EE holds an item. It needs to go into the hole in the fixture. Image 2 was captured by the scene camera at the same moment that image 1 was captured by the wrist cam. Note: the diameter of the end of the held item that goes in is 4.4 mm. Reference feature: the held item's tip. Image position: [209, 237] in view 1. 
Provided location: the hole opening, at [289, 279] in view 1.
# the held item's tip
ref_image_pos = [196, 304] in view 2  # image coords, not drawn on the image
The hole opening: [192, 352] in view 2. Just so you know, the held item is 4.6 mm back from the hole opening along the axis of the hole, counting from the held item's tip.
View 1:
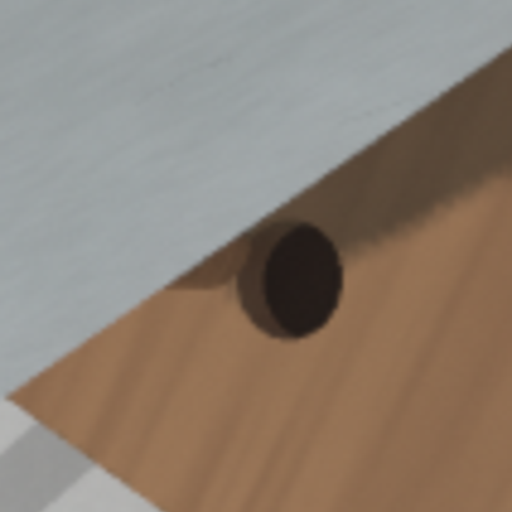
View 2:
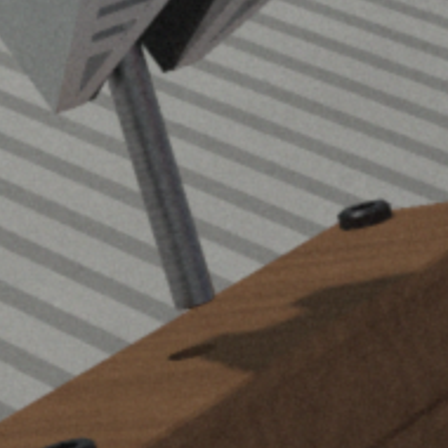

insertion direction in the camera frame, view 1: [0.72, 0.09, 0.68]
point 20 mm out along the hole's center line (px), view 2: [142, 164]
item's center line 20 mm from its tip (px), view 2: [140, 115]
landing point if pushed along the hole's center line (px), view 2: [207, 346]
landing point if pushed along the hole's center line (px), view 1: [269, 244]
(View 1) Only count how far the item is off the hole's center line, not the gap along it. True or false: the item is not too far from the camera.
False
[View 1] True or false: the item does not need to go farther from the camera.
True
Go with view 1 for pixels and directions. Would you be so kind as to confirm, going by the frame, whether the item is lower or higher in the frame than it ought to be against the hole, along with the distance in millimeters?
Higher, 1 mm
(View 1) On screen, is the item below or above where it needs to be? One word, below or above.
above
